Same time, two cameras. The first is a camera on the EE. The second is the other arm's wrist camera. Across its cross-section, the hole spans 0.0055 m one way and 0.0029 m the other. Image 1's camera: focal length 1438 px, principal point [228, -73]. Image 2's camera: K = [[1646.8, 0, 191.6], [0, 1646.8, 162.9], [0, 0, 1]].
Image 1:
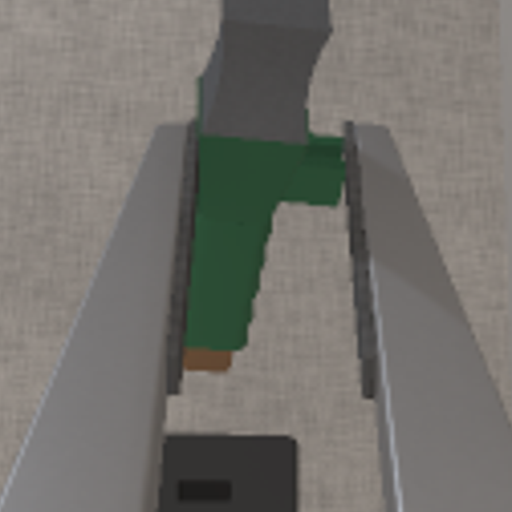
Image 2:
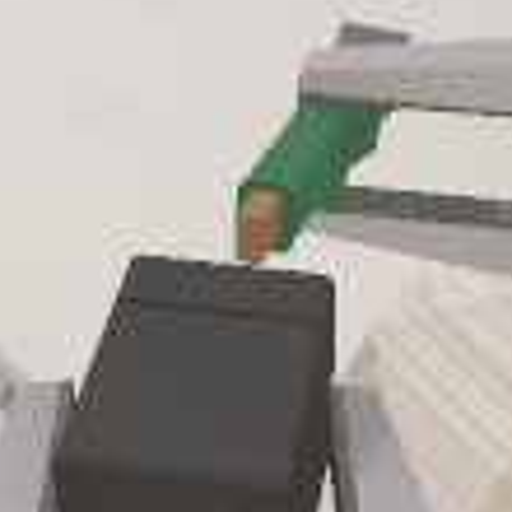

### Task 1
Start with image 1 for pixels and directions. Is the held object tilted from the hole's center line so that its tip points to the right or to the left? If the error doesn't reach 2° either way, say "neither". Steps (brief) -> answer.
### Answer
Tip at [203, 361]
30 mm back along its center line: [247, 136]
If it were straight, that would be at [198, 106]
The difference has a component of 48.3 px to the right
At about 10.98 px/mm, that's 48.3 / 10.98 = 4.4 mm
Its rear end leans asin(4.4 / 30) = 8° that way, so its tip points to the left
Answer: Left

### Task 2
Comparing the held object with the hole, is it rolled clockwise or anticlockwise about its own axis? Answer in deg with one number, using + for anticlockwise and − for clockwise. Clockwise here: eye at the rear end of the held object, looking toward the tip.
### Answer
+3

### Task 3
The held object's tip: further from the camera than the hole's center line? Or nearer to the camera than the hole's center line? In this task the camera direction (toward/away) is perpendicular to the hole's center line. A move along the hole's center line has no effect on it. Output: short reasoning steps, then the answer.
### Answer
Image 1: tip at [203, 361], hole at [204, 490]
Image 2: tip at [248, 240], hole at [234, 353]
Let g be the gap along the axis, d the offset away from image 1's camera, and s the offset to the right in image 1
s ≈ 0.2 mm
In image 1 it looks 12.2 mm out along the axis: 0.7 g + 0.71 d = 12.2
In image 2 it looks -1.6 mm across the axis (right is positive): -0.99 d + 0.17 s = -1.6
Solving: g = 15.8 mm, d = 1.7 mm
Answer: Further

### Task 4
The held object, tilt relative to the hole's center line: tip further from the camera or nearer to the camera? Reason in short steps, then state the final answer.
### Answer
If it were straight, the held object would be seen about 49° from end-on
It's seen about 41° from end-on
Its rear end leans 49 - 41 = 8° nearer to the camera, so its tip points further from the camera
Answer: Further
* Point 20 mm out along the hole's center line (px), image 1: [201, 338]
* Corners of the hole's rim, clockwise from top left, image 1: [178, 479], [231, 480], [230, 502], [176, 501]
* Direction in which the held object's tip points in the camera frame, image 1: [-0.14, 0.84, 0.53]
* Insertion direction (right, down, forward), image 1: [0.01, 0.91, 0.41]
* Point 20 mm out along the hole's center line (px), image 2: [273, 214]
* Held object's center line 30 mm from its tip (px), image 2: [335, 115]
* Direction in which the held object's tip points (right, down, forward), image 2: [-0.34, 0.41, -0.85]
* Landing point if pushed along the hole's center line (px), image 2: [215, 351]
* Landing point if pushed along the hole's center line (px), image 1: [205, 478]
